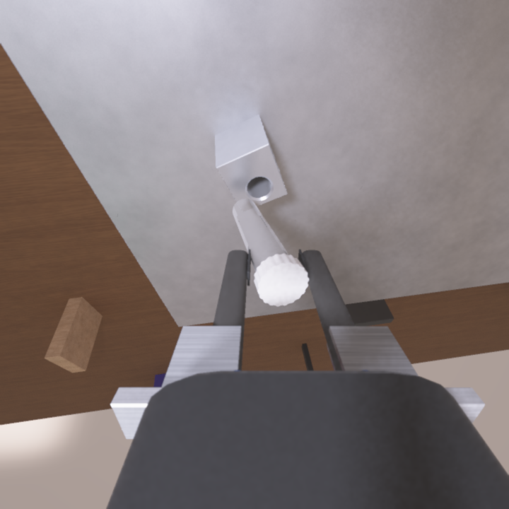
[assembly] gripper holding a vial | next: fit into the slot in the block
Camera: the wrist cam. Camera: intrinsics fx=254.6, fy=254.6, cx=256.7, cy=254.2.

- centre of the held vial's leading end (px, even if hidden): [244, 210]
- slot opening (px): [259, 188]
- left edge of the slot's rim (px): [247, 191]
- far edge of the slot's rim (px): [260, 198]
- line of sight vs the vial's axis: 22 degrees
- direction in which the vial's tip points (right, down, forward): [-0.22, -0.48, 0.85]
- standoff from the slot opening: 21 mm
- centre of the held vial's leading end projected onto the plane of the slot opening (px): [242, 197]
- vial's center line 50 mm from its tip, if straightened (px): [250, 248]
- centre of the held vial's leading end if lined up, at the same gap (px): [262, 201]
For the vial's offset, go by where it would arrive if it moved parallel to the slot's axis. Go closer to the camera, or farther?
Closer.
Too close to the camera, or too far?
Too far.
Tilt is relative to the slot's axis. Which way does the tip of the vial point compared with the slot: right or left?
Left
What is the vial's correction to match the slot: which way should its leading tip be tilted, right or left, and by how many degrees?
Right, 8 degrees
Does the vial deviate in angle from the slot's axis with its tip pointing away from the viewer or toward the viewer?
away
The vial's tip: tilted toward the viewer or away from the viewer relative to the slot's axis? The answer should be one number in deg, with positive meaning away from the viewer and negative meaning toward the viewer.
18
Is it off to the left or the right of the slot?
left
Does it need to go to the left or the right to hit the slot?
right
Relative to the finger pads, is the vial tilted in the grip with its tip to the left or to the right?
left
